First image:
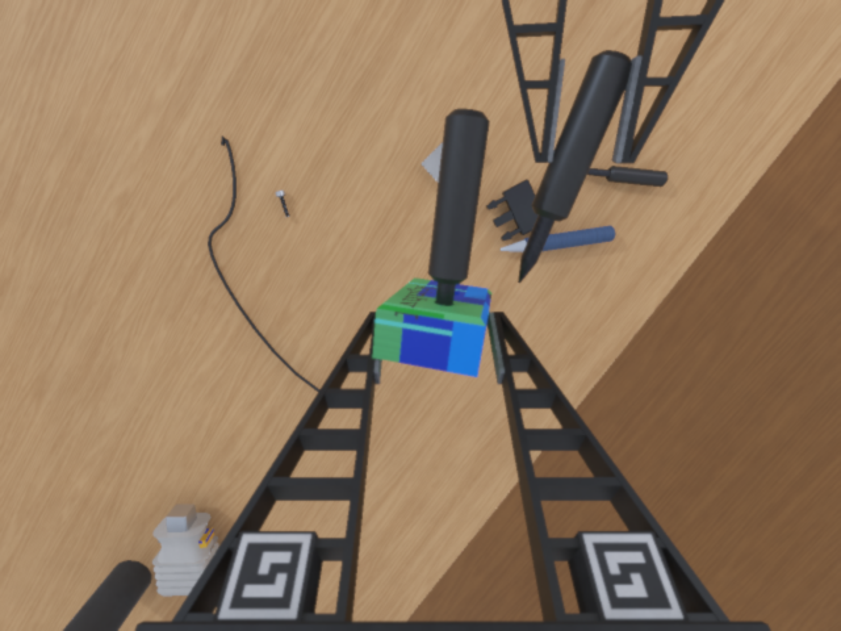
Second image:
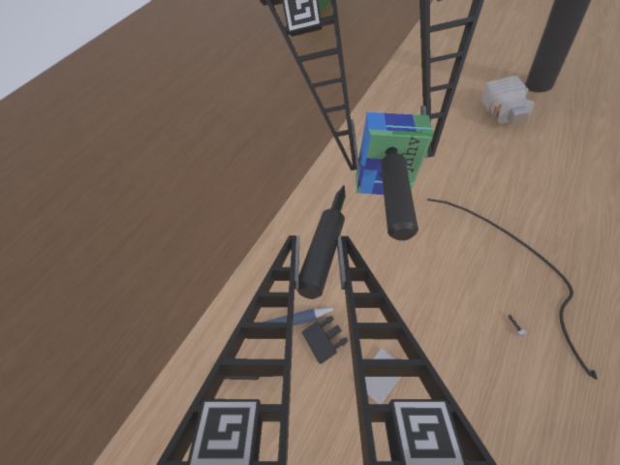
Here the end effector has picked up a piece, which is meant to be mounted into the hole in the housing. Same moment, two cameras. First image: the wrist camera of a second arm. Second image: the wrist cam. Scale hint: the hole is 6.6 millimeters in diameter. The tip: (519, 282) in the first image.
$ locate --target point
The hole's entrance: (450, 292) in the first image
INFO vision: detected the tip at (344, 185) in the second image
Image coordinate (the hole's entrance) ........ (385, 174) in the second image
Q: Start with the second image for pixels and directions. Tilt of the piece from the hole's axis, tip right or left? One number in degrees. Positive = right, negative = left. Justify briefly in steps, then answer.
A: Tip at (344, 185)
50 mm back along its center line: (321, 252)
If it were straight, that would be at (343, 257)
The difference has a component of 21.2 px left
At about 2.05 px/mm, that's 21.2 / 2.05 = 10.3 mm
Its rear end leans asin(10.3 / 50) = 12° that way, so its tip points right
So: 12
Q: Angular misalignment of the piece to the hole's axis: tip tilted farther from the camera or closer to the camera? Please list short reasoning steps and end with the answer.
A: Tip at (344, 185)
50 mm back along its center line: (321, 252)
If it were straight, that would be at (343, 257)
The difference has a component of 3.6 px closer to the camera
At about 1.17 px/mm, that's 3.6 / 1.17 = 3.1 mm
Its rear end leans asin(3.1 / 50) = 4° that way, so its tip points farther from the camera
So: Farther
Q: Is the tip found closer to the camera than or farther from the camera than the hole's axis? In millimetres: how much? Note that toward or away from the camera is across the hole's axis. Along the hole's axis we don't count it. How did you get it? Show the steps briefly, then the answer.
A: The second image: tip at (344, 185), hole at (385, 174)
The first image: tip at (519, 282), hole at (450, 292)
Let g be the gap along the axis, d the offset away from the second image's camera, and s the offset to the right in the second image
s ≈ -23.9 mm
In the second image it looks 2.6 mm out along the axis: 0.67 g + 0.74 d + 0.07 s = 2.6
In the first image it looks 6.6 mm out along the axis: 0.97 g + 0.23 d - 0.02 s = 6.6
Solving: g = 6.3 mm, d = 0.1 mm
So: Farther, 0.1 mm
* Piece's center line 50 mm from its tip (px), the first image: (580, 137)
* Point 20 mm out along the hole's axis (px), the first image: (458, 236)
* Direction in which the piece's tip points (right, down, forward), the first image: [-0.31, 0.89, 0.34]
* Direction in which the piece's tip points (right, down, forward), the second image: [0.29, -0.74, 0.60]
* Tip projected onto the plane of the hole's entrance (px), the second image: (344, 178)
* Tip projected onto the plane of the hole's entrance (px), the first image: (516, 299)
